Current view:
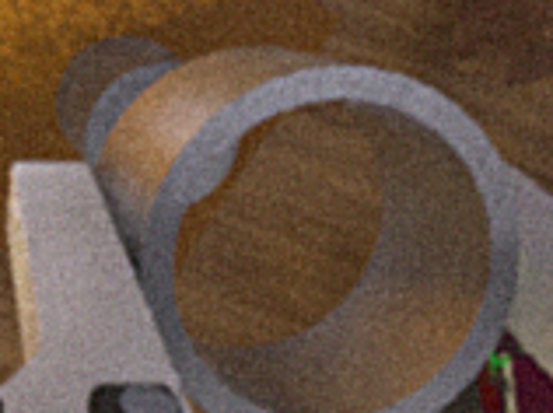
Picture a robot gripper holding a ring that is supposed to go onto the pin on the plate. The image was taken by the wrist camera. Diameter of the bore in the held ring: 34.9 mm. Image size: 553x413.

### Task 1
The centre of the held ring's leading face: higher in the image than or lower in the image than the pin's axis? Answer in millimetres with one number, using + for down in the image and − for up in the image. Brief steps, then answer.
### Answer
Leading end at [249, 211], pin at [161, 138]
Gap along the axis ≈ 29.5 mm
Pushed straight on, it lands at [174, 143]
Its miss has a component of 4.9 px down in the image
Scale that way ≈ 6.24 px/mm
Offset = 4.9 / 6.24 = 0.8 mm
=> 0.8
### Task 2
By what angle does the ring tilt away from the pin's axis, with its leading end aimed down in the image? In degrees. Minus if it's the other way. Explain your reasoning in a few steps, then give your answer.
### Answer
Leading end at [249, 211]
10 mm back along its center line: [289, 235]
If it were straight, that would be at [283, 243]
The difference has a component of 7.1 px up in the image
At about 8.27 px/mm, that's 7.1 / 8.27 = 0.9 mm
Its back end leans asin(0.9 / 10) = 5° that way, so its leading end points down in the image
=> 5
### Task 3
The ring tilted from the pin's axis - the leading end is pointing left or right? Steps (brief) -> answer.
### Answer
Leading end at [249, 211]
10 mm back along its center line: [289, 235]
If it were straight, that would be at [283, 243]
The difference has a component of 6.2 px right
At about 8.7 px/mm, that's 6.2 / 8.7 = 0.7 mm
Its back end leans asin(0.7 / 10) = 4° that way, so its leading end points left
=> Left
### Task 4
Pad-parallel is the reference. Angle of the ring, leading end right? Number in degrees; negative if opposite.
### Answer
-4
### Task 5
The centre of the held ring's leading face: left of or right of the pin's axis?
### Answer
Right
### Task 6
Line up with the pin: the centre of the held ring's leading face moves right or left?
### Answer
Left
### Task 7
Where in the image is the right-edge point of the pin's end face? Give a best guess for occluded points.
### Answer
[237, 138]
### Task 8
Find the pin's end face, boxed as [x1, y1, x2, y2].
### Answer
[86, 64, 237, 210]
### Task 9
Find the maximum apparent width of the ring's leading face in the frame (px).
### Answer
333
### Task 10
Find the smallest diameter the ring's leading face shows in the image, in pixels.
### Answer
313
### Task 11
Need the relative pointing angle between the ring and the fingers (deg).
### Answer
18
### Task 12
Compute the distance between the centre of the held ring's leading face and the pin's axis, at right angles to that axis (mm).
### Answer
2.2
